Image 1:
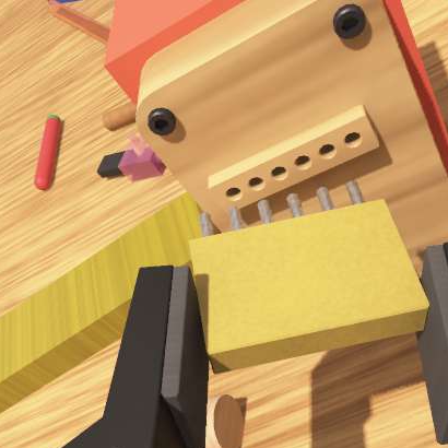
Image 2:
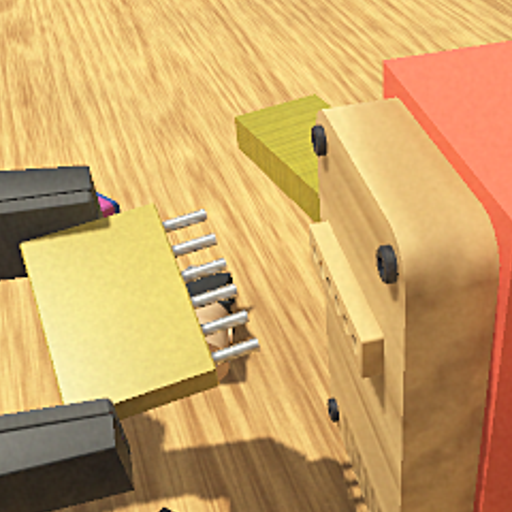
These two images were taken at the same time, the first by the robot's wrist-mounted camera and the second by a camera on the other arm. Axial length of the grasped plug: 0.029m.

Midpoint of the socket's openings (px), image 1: (291, 168)
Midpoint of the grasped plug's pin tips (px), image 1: (277, 200)
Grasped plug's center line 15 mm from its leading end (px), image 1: (297, 267)
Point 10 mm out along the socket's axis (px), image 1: (295, 203)
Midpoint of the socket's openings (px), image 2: (333, 296)
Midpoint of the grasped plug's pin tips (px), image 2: (230, 276)
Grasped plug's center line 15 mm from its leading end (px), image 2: (138, 306)
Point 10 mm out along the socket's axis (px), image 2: (274, 307)
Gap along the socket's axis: 16 mm
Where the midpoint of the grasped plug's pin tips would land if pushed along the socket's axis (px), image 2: (331, 257)
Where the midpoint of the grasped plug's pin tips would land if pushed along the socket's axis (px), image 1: (272, 140)
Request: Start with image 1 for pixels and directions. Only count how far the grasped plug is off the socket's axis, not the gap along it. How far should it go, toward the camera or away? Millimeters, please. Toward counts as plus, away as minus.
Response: -7 mm
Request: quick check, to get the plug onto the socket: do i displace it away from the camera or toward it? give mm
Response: away from the camera, 7 mm
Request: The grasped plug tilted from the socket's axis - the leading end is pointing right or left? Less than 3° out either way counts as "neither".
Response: Left
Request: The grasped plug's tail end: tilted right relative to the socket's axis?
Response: Yes
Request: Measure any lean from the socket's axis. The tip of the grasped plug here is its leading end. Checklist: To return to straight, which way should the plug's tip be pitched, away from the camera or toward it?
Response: The tip should be pitched 2° away from the camera.
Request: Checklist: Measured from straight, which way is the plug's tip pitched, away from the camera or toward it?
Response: The tip is pitched 2° toward the camera.
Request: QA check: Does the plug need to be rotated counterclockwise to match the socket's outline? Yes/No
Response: Yes
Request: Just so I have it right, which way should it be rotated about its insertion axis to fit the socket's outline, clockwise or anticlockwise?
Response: Anticlockwise
